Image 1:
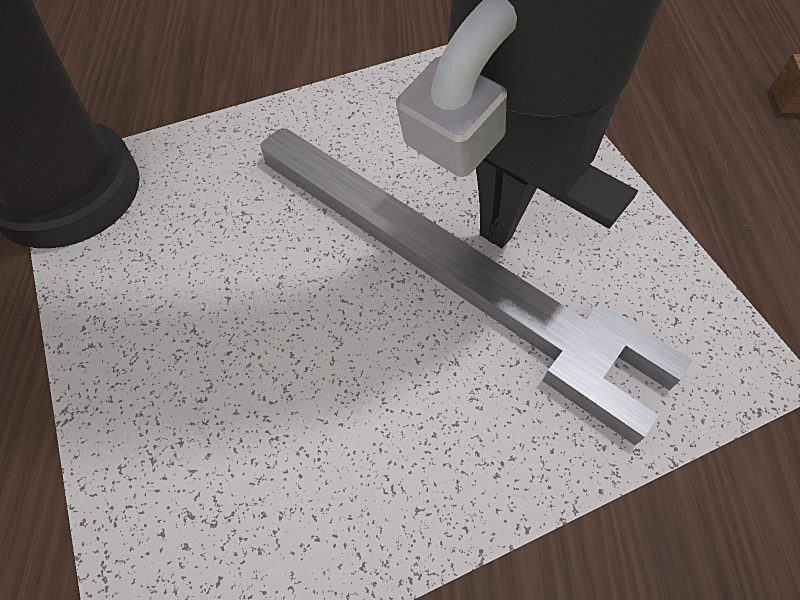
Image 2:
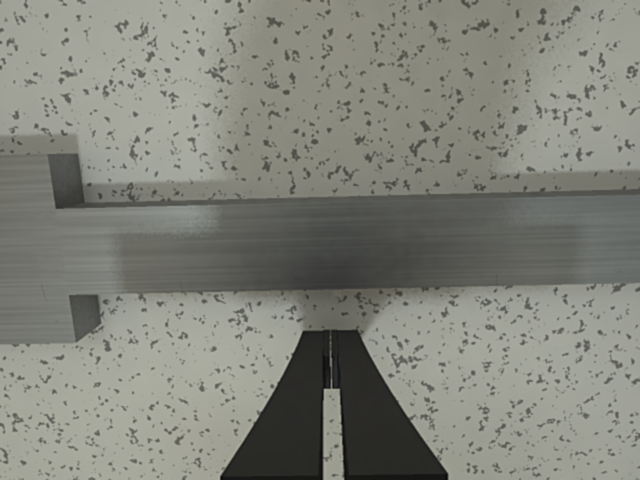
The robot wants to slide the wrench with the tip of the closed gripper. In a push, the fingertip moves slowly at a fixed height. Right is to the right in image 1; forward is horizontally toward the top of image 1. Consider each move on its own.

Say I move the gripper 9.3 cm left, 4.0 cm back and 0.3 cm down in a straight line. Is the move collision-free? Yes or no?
No

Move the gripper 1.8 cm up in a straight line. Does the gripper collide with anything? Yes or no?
No

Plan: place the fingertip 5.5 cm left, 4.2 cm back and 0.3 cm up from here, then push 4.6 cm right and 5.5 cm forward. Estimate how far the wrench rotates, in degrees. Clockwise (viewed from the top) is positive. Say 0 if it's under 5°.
20

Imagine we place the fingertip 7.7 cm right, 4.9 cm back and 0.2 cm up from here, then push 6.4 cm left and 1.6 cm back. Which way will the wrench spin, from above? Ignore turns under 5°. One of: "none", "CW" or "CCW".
CW

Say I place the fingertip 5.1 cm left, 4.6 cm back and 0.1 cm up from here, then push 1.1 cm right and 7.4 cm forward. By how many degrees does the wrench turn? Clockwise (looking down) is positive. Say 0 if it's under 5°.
17

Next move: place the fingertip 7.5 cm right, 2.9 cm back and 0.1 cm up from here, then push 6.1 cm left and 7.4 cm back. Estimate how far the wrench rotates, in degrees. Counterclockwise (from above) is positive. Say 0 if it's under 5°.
-25

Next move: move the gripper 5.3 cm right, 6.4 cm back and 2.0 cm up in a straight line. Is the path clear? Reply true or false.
true
